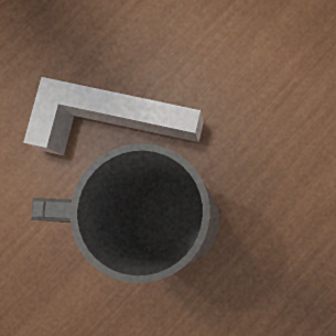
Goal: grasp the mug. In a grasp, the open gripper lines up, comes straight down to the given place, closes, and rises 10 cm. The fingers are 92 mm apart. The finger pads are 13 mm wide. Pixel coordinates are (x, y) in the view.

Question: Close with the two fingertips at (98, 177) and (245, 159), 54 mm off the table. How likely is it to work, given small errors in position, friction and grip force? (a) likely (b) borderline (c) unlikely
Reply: b
